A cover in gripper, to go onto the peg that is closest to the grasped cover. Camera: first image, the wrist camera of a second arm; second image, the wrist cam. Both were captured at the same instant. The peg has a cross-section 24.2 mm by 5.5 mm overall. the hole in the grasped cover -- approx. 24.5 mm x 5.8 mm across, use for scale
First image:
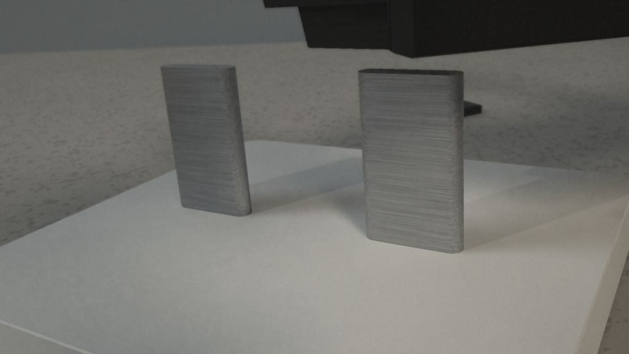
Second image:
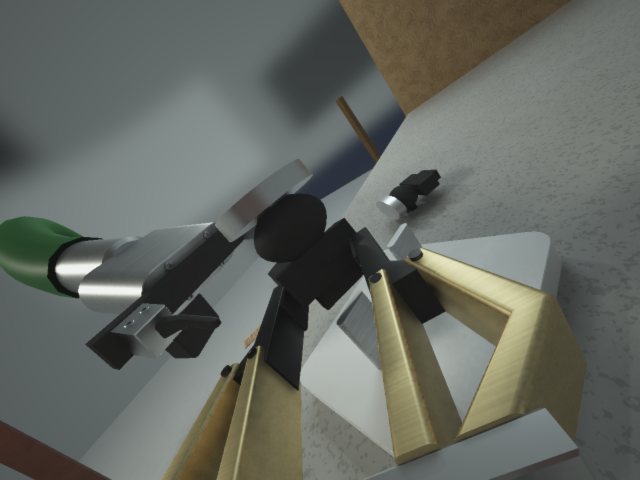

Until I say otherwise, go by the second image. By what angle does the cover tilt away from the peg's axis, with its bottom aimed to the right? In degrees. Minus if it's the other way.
0.3

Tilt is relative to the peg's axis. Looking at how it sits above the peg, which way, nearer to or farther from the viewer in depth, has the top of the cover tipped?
Away from the viewer

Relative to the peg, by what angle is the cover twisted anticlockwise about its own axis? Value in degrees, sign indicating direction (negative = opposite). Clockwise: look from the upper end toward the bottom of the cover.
-14.8

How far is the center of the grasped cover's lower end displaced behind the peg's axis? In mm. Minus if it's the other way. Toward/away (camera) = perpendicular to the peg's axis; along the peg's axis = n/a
5.3

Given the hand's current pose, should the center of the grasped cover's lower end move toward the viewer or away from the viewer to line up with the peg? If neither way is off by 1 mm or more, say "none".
toward

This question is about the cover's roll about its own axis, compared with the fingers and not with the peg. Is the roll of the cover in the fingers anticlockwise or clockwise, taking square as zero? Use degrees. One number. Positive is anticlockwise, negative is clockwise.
28.3
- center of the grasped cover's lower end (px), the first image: [375, 39]
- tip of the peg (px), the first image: [408, 71]
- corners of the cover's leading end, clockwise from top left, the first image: [306, 48], [342, 30], [451, 30], [415, 50]
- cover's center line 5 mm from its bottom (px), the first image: [370, 16]
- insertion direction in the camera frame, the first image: [0.07, 0.94, 0.32]
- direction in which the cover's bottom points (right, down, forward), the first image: [0.23, 0.88, 0.42]
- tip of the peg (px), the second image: [349, 306]
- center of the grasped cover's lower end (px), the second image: [344, 289]
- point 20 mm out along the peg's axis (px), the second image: [327, 281]
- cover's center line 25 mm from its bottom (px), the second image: [315, 255]
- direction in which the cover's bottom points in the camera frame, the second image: [0.65, 0.75, 0.10]
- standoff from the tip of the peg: 7.2 mm
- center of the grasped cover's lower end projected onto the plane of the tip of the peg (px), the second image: [352, 297]
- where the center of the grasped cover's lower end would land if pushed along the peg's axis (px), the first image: [376, 73]

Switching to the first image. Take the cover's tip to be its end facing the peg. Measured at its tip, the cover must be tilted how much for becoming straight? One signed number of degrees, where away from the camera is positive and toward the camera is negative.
-7.6°

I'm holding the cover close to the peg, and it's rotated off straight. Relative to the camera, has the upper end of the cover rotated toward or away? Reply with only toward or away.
toward
